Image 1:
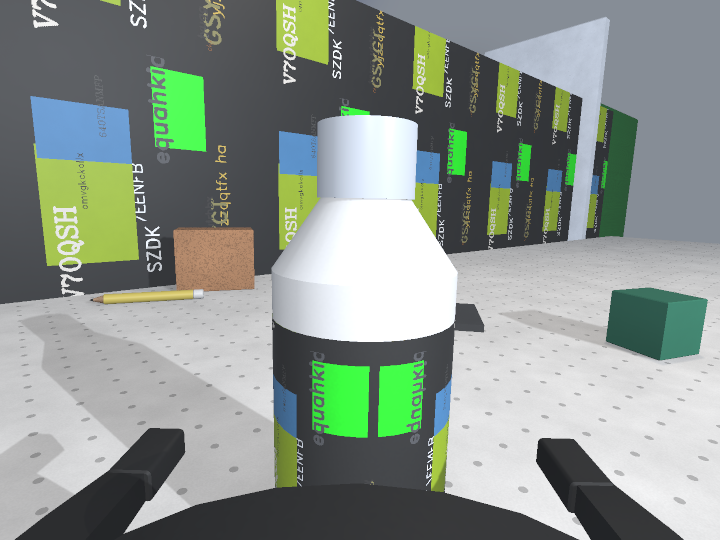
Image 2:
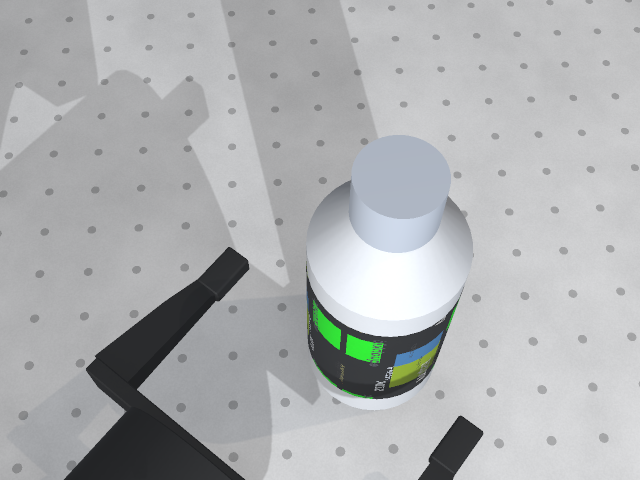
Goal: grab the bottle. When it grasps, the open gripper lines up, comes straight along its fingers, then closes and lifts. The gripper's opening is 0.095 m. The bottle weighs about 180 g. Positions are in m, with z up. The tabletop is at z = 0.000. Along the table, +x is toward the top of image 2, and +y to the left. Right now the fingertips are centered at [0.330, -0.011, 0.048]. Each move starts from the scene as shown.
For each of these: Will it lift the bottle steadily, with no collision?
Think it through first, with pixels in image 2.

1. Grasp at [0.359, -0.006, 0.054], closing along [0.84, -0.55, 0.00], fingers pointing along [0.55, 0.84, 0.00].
Open fingertips: [259, 360] and [398, 170]
Their height above the table: 0.054 m
Way in: clear.
The fingers overlap it by 0.049 m from their tips.
Width at the pads: 0.051 m
Once gripped, the pads press on it about 10° from head-on.
Weight: about 180 g
Center of mass: [381, 291]
The pads can hold that.
Answer: Yes

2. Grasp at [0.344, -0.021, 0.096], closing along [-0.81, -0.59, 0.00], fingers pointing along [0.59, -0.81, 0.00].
Open fingertips: [298, 143] and [482, 355]
Their height above the table: 0.096 m
Way in: clear.
The fingers overlap it by 0.025 m from their tips.
Width at the pads: 0.053 m
Once gripped, the pads press on it head-on.
Weight: about 180 g
Center of mass: [381, 291]
The pads can hold that.
Answer: Yes

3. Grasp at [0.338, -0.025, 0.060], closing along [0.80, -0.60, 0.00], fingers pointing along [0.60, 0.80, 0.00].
Open fingertips: [306, 408] and [459, 212]
Their height above the table: 0.060 m
Way in: clear.
The fingers overlap it by 0.022 m from their tips.
Width at the pads: 0.051 m
Once gripped, the pads press on it about 15° from head-on.
Weight: about 180 g
Center of mass: [381, 291]
The pads can hold that.
Answer: Yes

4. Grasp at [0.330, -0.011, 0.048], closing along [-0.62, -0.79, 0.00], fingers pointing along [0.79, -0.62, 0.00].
Open fingertips: [249, 264] and [458, 417]
Their height above the table: 0.048 m
Way in: clear.
The fingers overlap it by 0.009 m from their tips.
They meet a corner or a slope.
That's too steep for friction to hold.
Answer: No

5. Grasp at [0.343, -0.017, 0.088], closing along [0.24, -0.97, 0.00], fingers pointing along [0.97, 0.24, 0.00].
Open fingertips: [228, 287] and [507, 227]
Their height above the table: 0.088 m
Way in: clear.
The fingers overlap it by 0.027 m from their tips.
Width at the pads: 0.053 m
Once gripped, the pads press on it head-on.
Weight: about 180 g
Center of mass: [381, 291]
The pads can hold that.
Answer: Yes
